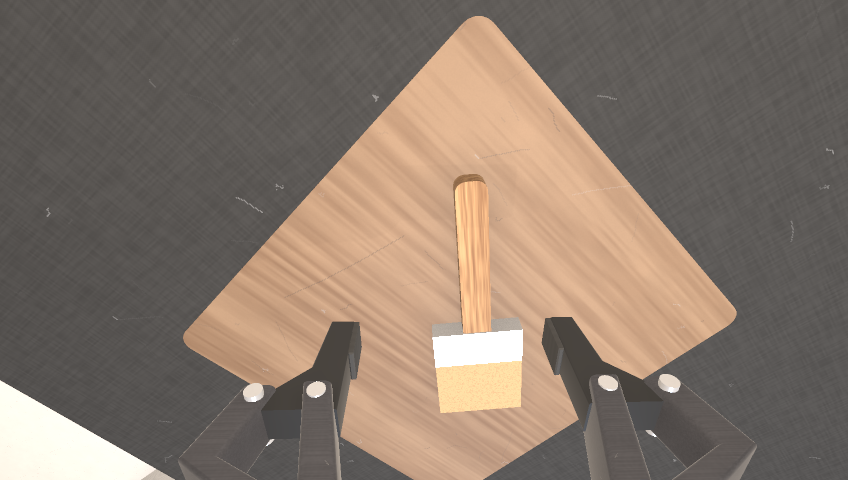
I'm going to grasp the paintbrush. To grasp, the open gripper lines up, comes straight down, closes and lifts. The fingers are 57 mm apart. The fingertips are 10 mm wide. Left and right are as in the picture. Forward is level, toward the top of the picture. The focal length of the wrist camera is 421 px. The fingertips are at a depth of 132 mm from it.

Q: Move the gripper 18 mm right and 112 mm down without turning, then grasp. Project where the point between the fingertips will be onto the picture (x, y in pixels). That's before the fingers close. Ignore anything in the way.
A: (468, 199)

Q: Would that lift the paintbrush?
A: Yes.
